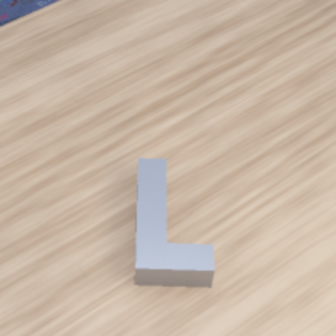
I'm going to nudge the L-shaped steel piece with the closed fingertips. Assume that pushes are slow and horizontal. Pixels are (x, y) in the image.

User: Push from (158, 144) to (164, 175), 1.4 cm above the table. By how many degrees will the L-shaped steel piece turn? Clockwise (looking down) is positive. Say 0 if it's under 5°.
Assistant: 0
